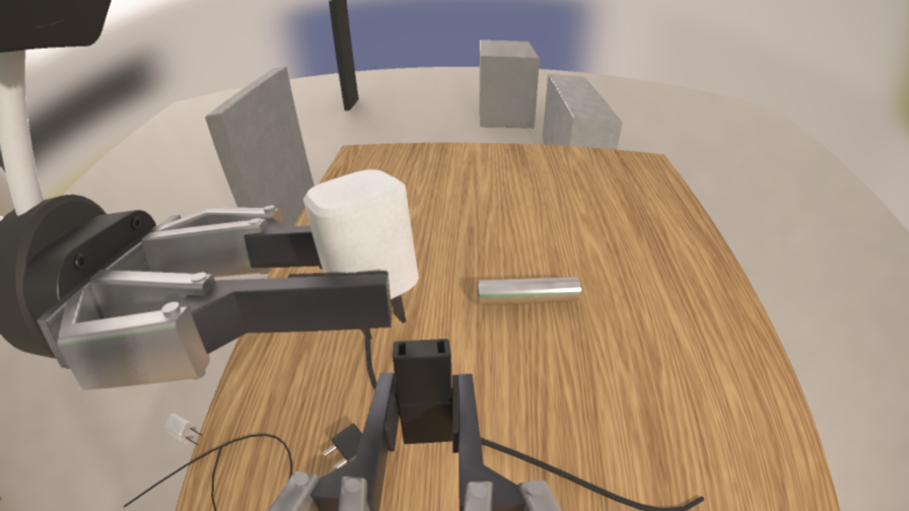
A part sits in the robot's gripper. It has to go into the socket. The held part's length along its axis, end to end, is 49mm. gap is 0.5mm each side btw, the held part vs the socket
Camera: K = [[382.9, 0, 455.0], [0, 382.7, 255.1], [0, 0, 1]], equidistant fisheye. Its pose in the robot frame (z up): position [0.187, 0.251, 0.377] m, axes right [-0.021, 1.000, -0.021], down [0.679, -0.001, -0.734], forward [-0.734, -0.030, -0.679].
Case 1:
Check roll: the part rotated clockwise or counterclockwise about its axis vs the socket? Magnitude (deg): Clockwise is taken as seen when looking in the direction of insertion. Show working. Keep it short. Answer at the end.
Across its tip, its midline runs from (364, 335) to (402, 317)
Matched to the socket, that would run from (362, 328) to (404, 324)
So it's rolled about 29° counterclockwise
So: 29° counterclockwise

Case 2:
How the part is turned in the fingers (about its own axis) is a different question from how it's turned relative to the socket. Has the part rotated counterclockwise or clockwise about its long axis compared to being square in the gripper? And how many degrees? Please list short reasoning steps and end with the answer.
Across its tip, its midline runs from (364, 335) to (402, 317)
Square in the fingers, that would run from (362, 328) to (404, 324)
So it's rolled about 30° counterclockwise
So: 30° counterclockwise

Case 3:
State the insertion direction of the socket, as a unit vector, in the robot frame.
[0.39, 0.00, -0.92]

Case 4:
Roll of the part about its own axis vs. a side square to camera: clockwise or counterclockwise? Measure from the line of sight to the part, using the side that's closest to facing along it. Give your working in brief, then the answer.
Across its tip, its midline runs from (364, 335) to (402, 317)
Square to the camera, that would run from (362, 331) to (404, 321)
So it's rolled about 18° counterclockwise
So: counterclockwise

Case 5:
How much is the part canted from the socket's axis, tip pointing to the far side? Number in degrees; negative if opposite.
+12

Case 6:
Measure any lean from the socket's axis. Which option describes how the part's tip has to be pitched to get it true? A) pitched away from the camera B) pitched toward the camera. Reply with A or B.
B

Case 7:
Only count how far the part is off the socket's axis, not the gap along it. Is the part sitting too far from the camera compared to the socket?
Yes

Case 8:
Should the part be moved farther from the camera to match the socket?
No

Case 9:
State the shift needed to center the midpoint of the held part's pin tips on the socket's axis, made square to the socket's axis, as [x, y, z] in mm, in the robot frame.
[3.2, 12.7, 1.3]

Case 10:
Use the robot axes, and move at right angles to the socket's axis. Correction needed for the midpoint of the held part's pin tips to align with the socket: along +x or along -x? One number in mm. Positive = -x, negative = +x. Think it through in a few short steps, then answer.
Move right ≈ 11.7 mm, along [-0.18, 0.98, -0.08]
Move to the far side ≈ -5.8 mm, along [-0.90, -0.20, -0.38]
x: 11.7 × -0.18 + -5.8 × -0.9 = 3.1 mm
So: -3.1

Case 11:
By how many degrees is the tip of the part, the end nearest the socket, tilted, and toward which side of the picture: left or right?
5° to the right

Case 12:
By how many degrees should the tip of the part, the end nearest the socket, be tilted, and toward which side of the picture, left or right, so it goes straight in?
5° to the left

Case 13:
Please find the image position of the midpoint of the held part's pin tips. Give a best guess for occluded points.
(383, 326)

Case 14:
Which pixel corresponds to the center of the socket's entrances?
(421, 347)

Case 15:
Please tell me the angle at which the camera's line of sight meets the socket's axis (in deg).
56

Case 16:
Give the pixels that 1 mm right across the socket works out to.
3.1

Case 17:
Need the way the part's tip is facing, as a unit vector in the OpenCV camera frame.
[0.07, 0.84, 0.54]

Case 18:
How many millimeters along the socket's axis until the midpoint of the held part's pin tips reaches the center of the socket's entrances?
5.7 mm

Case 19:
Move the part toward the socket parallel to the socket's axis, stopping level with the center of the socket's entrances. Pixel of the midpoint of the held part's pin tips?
(385, 341)
